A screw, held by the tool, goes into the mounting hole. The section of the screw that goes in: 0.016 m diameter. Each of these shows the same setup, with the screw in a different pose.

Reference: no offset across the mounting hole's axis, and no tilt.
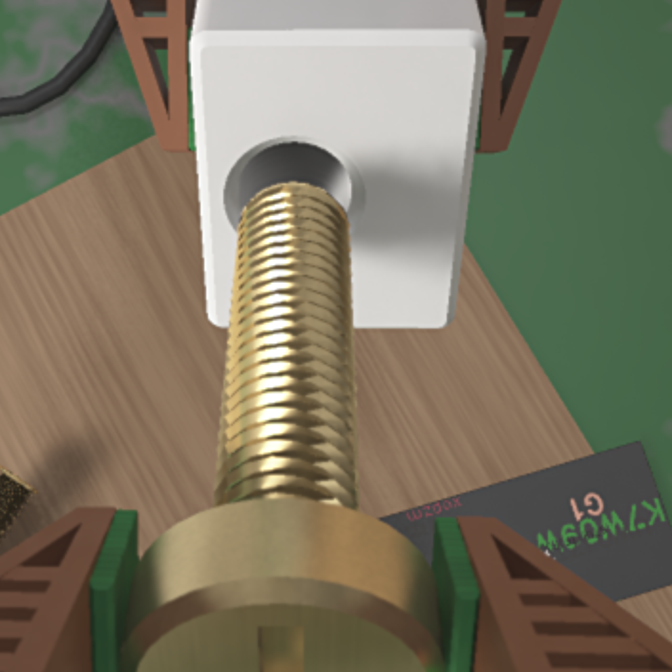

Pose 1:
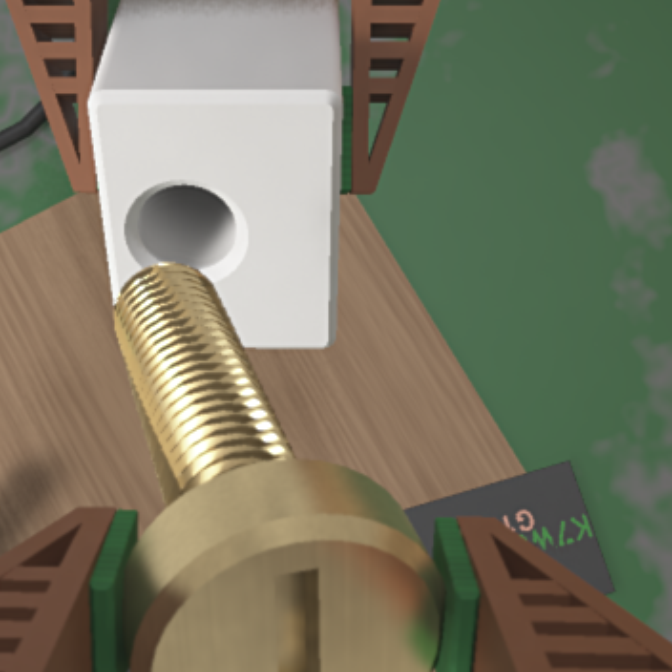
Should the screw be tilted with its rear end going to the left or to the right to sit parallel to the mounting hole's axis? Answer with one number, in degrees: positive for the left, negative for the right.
12.9

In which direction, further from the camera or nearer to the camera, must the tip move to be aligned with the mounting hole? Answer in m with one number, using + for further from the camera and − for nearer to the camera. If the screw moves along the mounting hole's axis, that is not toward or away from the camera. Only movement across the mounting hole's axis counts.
0.0042

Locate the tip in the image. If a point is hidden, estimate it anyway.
(166,310)

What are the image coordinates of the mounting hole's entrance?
(186,235)

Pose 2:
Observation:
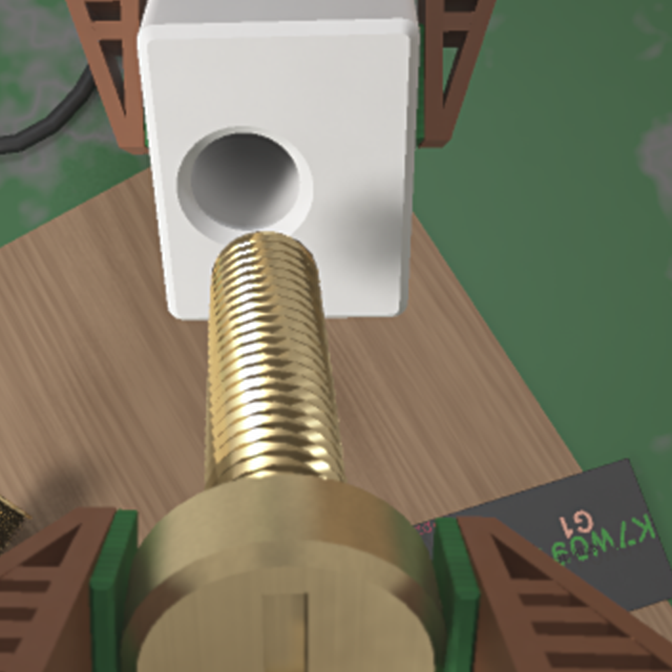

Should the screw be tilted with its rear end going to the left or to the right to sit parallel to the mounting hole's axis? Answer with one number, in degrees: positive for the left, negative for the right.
3.0

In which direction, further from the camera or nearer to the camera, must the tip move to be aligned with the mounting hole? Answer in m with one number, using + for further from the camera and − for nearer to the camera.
-0.0062

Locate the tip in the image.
(264,277)

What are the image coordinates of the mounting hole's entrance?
(244,189)

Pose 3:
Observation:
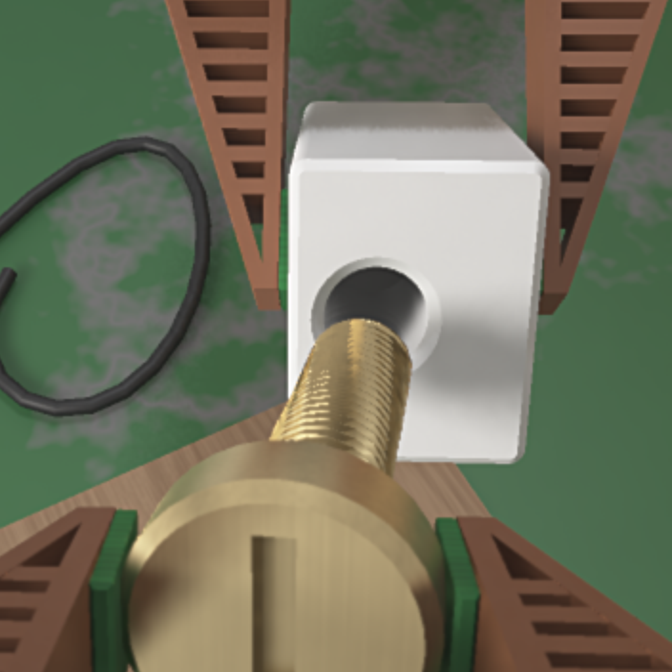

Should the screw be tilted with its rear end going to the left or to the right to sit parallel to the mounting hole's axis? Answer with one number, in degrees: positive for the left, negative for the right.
-6.5

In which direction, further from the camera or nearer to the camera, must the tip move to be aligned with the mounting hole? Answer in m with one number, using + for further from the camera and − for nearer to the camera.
-0.0038

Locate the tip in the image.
(360,367)

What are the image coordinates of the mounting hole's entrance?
(376,321)

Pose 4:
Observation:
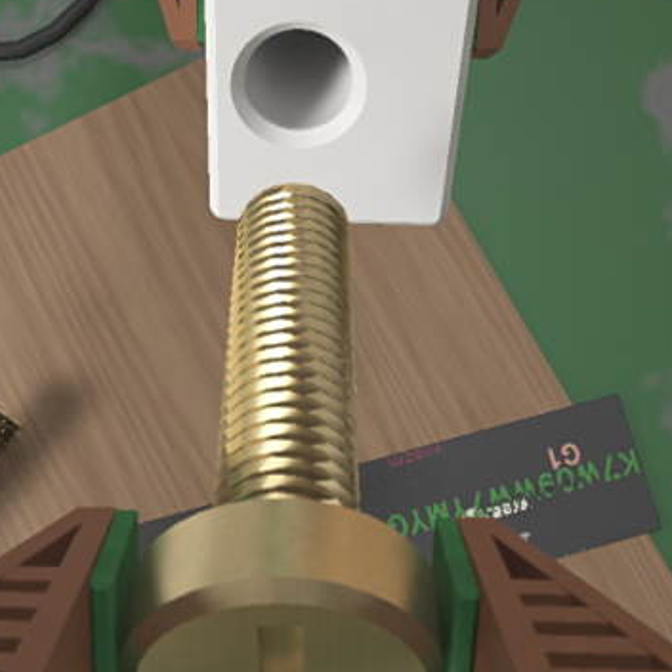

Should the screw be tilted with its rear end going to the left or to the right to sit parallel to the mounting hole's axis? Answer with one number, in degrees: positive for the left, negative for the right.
0.0

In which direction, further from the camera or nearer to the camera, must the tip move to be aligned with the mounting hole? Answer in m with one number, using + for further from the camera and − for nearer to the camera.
-0.0084

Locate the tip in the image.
(293,228)

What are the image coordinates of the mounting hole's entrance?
(298,87)

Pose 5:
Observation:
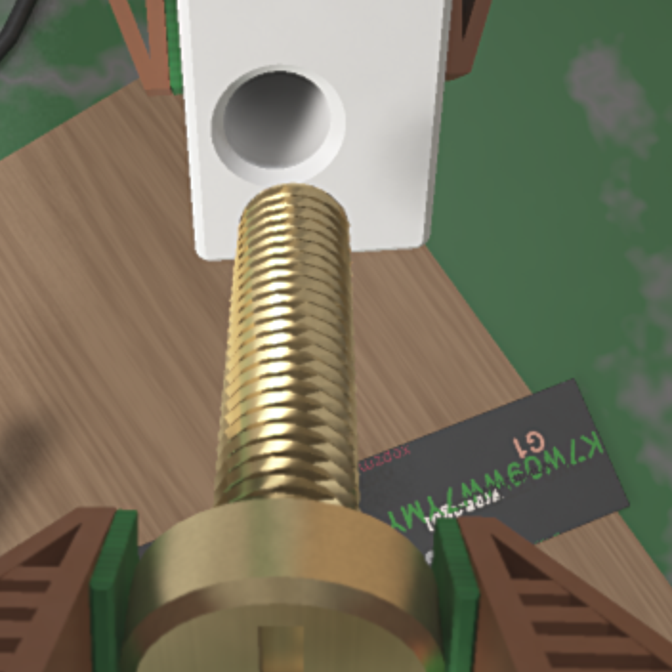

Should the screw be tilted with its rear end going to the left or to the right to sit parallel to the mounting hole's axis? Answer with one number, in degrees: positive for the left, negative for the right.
-6.2

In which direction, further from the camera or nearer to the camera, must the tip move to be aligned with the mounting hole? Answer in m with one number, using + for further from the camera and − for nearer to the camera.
-0.0031

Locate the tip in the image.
(293,228)

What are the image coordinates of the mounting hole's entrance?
(278,128)

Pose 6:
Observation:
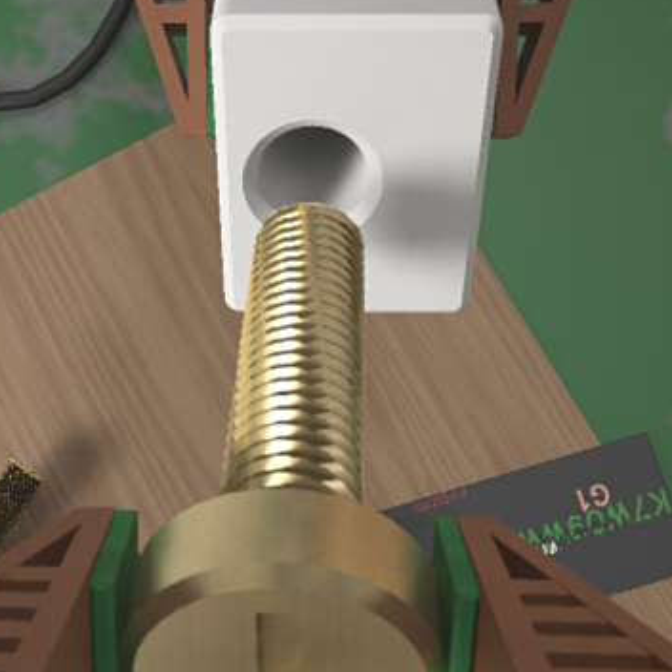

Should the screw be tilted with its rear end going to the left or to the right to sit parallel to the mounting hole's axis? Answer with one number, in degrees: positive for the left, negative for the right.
-1.7

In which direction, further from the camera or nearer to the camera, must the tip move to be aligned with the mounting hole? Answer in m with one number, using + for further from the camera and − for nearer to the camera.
-0.0038

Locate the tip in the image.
(308,248)

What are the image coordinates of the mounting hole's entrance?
(312,183)

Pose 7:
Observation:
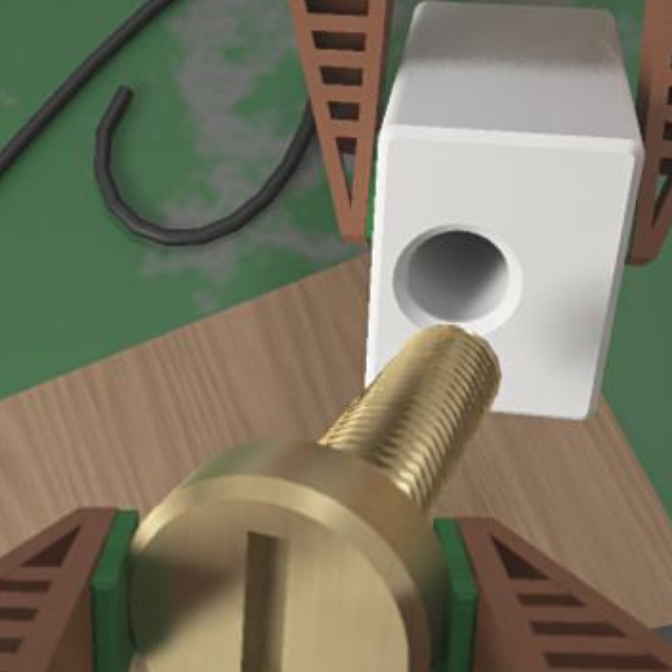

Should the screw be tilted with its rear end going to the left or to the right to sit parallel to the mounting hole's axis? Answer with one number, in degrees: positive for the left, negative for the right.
-10.8

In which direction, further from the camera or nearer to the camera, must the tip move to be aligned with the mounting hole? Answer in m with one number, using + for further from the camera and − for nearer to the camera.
-0.0045

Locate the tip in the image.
(449,373)

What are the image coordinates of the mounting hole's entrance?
(456,283)
